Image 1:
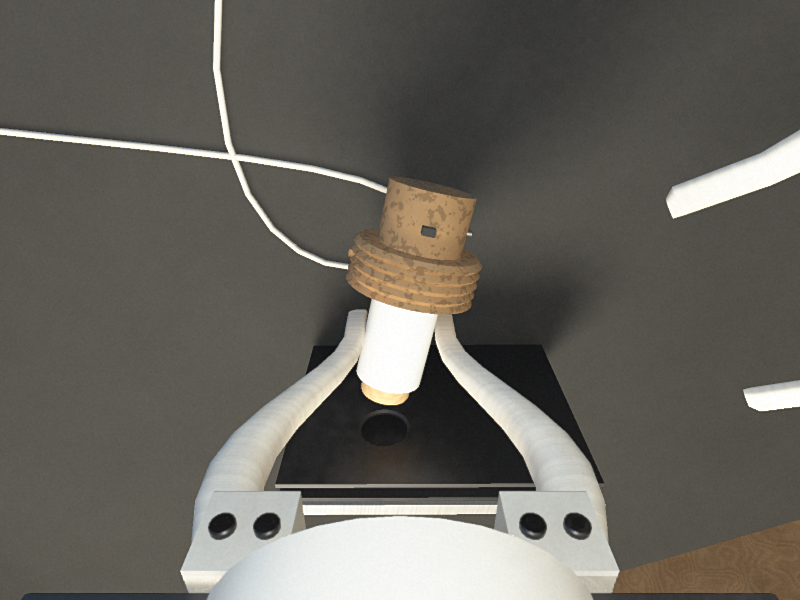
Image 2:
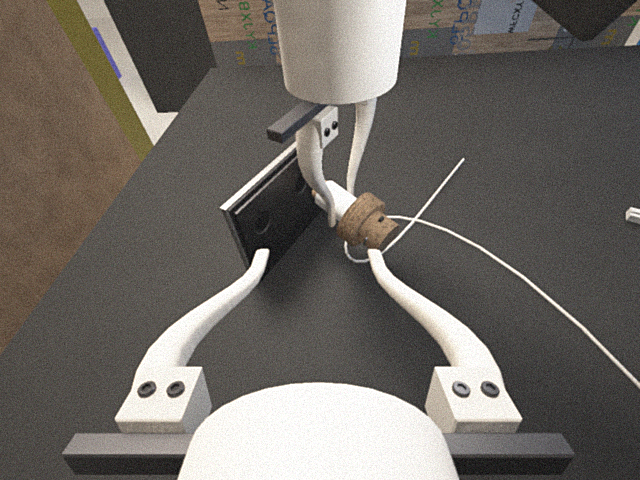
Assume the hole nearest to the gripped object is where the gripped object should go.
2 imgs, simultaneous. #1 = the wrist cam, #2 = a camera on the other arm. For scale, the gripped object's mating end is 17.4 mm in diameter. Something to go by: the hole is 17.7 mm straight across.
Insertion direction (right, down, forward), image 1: [0.01, 0.88, 0.48]
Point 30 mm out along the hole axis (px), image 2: (330, 193)
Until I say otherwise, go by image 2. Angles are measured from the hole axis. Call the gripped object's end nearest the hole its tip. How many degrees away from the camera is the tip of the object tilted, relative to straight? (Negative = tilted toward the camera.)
3°
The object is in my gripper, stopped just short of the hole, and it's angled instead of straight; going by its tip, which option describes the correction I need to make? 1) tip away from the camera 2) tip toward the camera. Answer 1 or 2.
2
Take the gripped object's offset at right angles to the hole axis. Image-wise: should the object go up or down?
Down
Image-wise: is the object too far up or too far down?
Too far up
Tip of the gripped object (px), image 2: (318, 188)
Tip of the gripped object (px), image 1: (384, 391)
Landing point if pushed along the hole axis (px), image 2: (300, 182)
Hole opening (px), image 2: (301, 183)
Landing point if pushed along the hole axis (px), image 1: (385, 430)
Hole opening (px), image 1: (384, 427)
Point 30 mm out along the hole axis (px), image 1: (382, 363)
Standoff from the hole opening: 18.8 mm
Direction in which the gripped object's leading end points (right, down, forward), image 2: [-0.71, -0.60, 0.37]
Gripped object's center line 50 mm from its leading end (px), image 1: (415, 260)
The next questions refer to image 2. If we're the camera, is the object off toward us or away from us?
toward us
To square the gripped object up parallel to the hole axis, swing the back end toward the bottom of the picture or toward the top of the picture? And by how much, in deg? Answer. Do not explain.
Up, 15 degrees
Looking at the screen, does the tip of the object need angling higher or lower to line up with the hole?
Lower
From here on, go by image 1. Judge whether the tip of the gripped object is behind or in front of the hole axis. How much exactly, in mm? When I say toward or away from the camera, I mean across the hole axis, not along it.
In front, 1.9 mm
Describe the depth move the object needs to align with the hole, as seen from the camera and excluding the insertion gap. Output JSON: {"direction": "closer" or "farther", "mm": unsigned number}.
{"direction": "farther", "mm": 1.9}
